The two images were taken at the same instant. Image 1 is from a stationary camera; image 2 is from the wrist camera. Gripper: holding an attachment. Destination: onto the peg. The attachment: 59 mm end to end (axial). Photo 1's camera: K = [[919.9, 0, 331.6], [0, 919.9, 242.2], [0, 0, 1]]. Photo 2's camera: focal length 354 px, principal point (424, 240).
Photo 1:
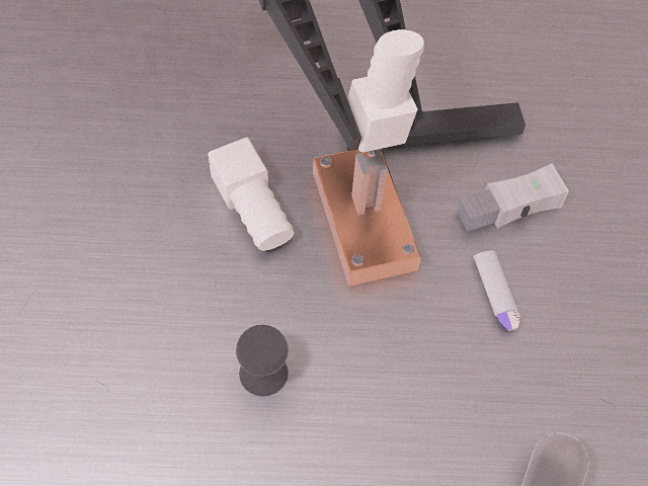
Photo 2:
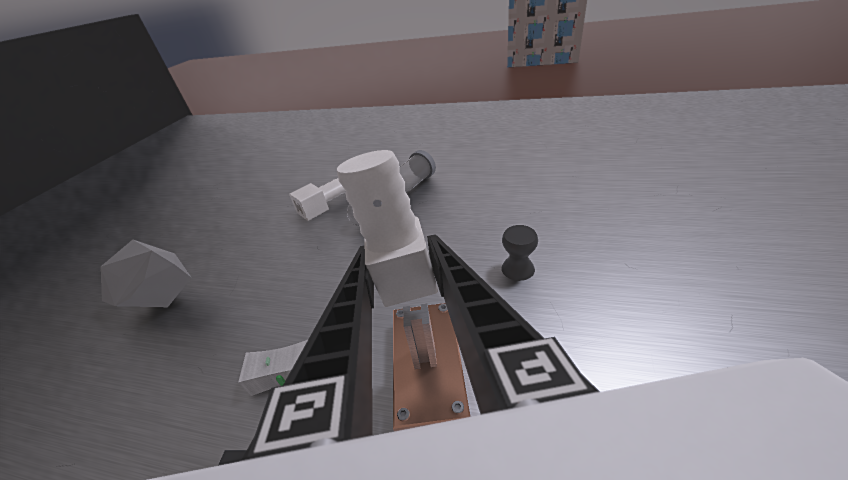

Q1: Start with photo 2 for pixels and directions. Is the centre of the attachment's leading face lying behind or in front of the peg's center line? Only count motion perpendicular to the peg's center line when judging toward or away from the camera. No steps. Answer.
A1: In front
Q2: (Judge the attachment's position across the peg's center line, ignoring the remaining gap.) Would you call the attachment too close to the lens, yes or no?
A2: Yes
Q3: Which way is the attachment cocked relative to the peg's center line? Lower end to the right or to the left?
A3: Right
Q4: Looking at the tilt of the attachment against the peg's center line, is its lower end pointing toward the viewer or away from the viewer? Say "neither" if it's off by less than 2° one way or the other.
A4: Toward
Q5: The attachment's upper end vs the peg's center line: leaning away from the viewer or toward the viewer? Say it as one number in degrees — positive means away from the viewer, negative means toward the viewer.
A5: 3
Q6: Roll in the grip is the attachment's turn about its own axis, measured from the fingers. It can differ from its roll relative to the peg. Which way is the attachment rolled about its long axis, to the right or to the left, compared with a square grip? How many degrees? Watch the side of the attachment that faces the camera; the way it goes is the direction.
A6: 0°
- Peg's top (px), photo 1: (371, 161)
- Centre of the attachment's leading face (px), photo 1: (374, 128)
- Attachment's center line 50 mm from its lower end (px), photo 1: (396, 57)
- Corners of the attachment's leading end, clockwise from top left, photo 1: (342, 113), (388, 103), (407, 143), (360, 153)
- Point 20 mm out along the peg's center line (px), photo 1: (374, 137)
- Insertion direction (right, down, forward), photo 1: [-0.04, 0.50, 0.86]
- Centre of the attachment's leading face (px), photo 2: (408, 281)
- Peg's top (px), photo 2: (415, 314)
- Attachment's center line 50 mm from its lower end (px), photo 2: (373, 184)
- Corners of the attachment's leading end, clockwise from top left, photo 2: (381, 271), (430, 257), (439, 293), (383, 308)
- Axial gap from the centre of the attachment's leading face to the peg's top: 25 mm
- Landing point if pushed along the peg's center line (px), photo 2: (415, 317)
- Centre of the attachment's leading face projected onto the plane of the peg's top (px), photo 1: (370, 159)
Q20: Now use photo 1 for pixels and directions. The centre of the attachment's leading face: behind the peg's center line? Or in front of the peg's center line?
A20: Behind
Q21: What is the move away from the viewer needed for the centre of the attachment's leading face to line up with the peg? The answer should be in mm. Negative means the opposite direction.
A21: -1
